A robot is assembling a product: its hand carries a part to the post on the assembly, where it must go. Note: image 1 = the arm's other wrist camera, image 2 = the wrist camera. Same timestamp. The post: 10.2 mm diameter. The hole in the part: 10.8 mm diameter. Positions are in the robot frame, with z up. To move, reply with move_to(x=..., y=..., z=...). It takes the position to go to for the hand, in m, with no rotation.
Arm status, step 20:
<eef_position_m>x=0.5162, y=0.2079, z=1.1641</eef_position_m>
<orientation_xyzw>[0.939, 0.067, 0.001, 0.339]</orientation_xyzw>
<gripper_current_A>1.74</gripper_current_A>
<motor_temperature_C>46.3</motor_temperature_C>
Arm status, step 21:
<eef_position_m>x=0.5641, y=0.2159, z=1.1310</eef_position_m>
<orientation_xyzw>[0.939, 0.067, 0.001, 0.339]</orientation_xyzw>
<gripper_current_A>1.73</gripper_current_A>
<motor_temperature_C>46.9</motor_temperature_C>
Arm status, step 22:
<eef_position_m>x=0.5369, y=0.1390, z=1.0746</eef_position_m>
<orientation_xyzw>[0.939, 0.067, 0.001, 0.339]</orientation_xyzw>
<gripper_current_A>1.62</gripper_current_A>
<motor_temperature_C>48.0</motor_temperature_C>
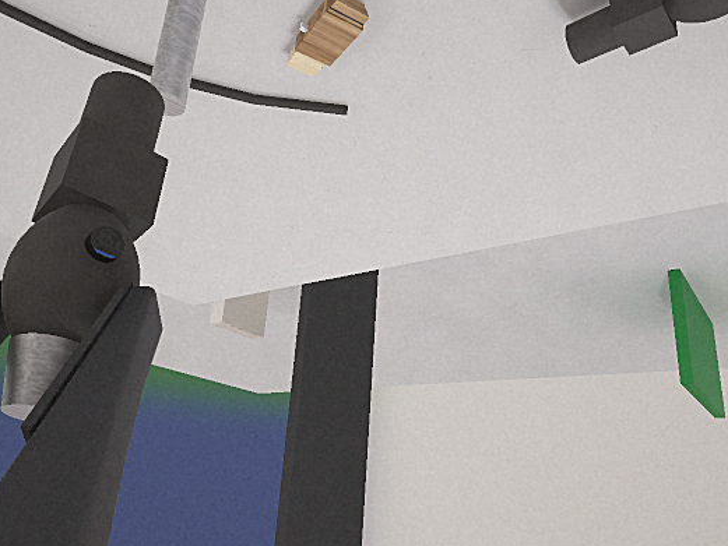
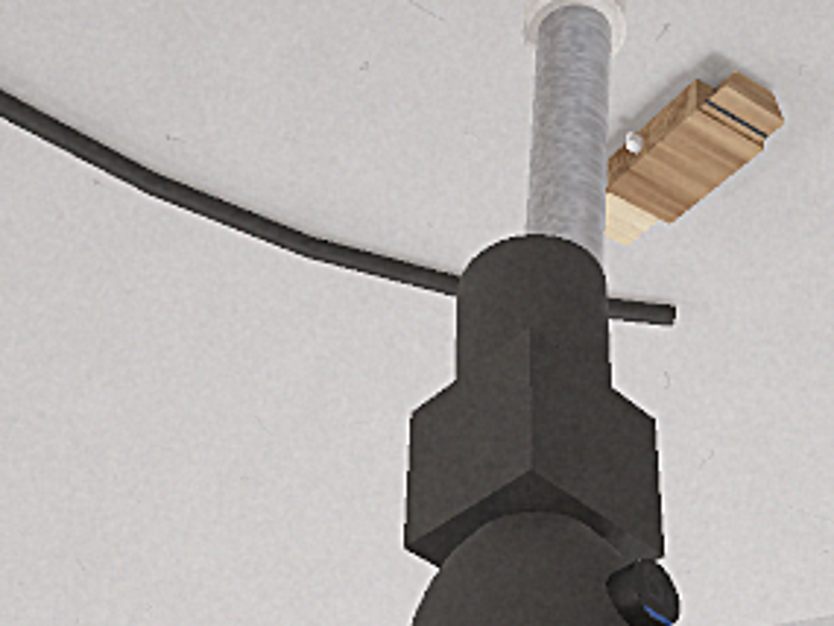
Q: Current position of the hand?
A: x=0.5369, y=0.1390, z=1.0746

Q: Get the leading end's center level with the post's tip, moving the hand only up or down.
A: move_to(x=0.5369, y=0.1390, z=1.0672)

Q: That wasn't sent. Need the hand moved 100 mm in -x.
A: move_to(x=0.4369, y=0.1390, z=1.0746)
